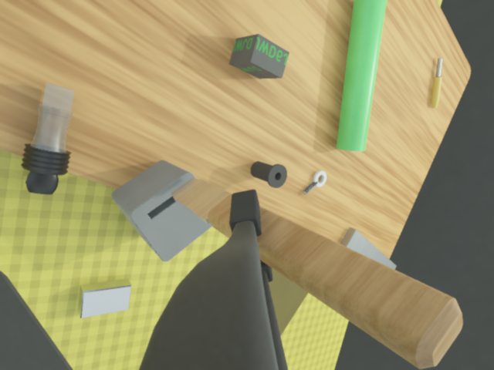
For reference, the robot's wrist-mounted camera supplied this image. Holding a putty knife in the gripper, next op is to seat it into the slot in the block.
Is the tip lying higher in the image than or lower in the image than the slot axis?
Higher
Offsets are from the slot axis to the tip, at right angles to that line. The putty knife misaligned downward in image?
No
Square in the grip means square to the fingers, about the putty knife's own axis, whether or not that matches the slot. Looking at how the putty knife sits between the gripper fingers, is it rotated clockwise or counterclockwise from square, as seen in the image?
Counterclockwise
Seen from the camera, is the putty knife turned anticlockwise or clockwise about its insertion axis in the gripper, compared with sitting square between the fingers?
Anticlockwise
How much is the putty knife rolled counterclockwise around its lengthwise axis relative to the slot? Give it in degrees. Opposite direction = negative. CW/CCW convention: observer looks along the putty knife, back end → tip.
0
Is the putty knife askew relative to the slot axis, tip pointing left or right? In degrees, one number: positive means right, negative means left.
0
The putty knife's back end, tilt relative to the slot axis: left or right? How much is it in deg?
0°
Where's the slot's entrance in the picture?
x=164, y=205
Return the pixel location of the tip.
x=181, y=186
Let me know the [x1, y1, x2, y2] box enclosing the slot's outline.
[147, 192, 180, 219]
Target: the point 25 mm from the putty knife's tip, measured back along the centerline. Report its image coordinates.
x=206, y=200
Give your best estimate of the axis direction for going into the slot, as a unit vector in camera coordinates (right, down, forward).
[-0.57, -0.24, 0.78]
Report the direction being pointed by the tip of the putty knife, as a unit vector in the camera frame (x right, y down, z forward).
[-0.57, -0.24, 0.79]
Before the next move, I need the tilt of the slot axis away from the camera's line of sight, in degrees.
28
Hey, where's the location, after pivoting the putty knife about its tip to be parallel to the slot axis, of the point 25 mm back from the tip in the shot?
x=206, y=200
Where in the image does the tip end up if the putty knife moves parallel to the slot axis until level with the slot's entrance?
x=179, y=185
